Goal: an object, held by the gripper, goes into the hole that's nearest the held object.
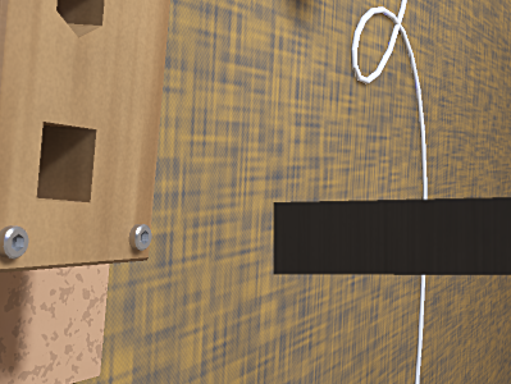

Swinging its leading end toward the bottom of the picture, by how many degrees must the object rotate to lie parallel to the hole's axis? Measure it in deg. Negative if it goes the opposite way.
-5.3

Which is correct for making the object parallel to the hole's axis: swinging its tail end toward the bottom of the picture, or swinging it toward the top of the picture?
down

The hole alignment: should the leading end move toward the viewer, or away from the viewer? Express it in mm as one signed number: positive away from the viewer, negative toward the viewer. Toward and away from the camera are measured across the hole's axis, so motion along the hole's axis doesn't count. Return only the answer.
0

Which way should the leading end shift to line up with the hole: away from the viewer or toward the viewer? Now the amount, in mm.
0 mm

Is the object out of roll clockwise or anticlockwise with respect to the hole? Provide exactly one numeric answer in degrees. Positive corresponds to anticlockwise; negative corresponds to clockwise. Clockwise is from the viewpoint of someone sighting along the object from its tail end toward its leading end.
-0.7

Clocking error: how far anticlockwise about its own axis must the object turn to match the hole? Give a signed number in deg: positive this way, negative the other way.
0.7

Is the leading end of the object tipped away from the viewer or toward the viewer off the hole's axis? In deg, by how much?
away, 10.5°

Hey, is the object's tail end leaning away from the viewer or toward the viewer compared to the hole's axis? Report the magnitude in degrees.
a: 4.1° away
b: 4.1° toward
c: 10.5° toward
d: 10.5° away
c

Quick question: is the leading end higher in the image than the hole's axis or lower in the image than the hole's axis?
lower

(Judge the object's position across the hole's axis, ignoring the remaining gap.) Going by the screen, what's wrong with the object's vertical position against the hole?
It's low
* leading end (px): [294, 238]
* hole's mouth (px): [67, 163]
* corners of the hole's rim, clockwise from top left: [43, 121], [96, 129], [90, 202], [36, 201]
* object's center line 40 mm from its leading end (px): [496, 236]
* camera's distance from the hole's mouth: 19.2 cm
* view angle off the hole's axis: 53.3°
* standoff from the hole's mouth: 46 mm
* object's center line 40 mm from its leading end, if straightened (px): [507, 257]
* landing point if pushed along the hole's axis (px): [61, 216]
